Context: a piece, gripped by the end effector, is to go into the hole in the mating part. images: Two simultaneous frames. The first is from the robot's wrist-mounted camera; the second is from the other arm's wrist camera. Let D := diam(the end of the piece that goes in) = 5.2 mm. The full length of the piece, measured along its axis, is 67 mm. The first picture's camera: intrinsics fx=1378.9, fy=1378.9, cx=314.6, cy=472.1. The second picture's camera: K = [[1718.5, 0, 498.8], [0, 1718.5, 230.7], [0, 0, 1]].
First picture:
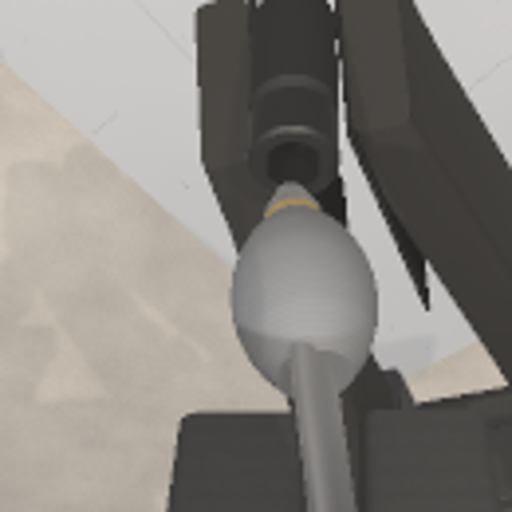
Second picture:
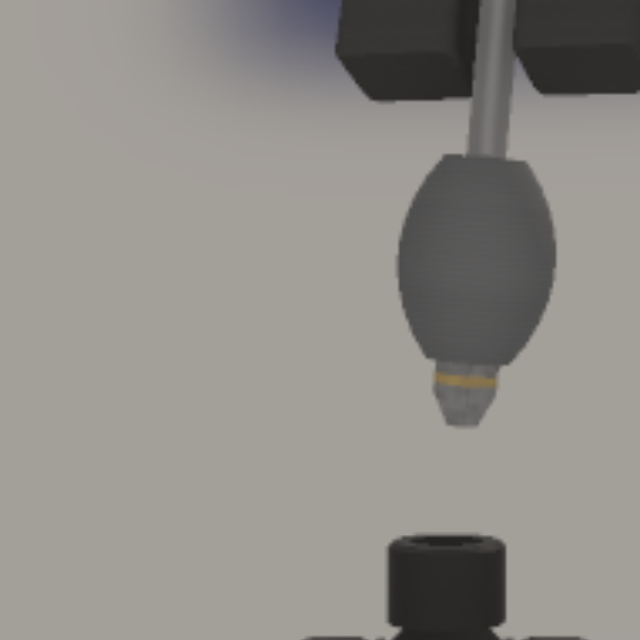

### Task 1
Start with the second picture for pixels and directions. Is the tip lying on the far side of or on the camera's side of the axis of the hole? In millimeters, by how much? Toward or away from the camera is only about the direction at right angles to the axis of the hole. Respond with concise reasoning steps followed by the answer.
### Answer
The second picture: tip at [461, 425], hole at [446, 540]
The first picture: tip at [289, 192], hole at [293, 165]
Let g be the gap along the axis, d the offset away from the second picture's camera, and s the offset to the right in the second picture
s ≈ 1.2 mm
In the second picture it looks 9.2 mm out along the axis: 0.99 g + 0.13 d = 9.2
In the first picture it looks 2.5 mm out along the axis: 0.67 g - 0.7 d - 0.25 s = 2.5
Solving: g = 8.7 mm, d = 4.3 mm
Answer: 4.3 mm to the far side

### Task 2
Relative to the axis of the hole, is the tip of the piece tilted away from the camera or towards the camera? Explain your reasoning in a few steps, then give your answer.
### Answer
Tip at [461, 425]
30 mm back along its center line: [495, 58]
If it were straight, that would be at [461, 59]
The difference has a component of 2.7 px towards the camera
At about 1.8 px/mm, that's 2.7 / 1.8 = 1.5 mm
Its back end leans asin(1.5 / 30) = 3° that way, so its tip points away from the camera
Answer: Away

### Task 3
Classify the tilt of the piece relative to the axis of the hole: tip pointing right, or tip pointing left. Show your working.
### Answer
Tip at [461, 425]
30 mm back along its center line: [495, 58]
If it were straight, that would be at [461, 59]
The difference has a component of 33.0 px right
At about 12.22 px/mm, that's 33.0 / 12.22 = 2.7 mm
Its back end leans asin(2.7 / 30) = 5° that way, so its tip points left
Answer: Left
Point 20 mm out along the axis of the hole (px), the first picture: [292, 315]
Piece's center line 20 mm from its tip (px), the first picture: [312, 358]
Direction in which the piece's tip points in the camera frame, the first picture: [-0.10, -0.82, 0.56]
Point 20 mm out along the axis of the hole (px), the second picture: [447, 286]
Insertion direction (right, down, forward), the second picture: [0.00, 1.00, -0.05]
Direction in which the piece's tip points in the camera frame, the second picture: [-0.09, 1.00, 0.00]
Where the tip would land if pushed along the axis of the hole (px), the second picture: [461, 533]
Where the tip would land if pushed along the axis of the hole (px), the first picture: [290, 129]
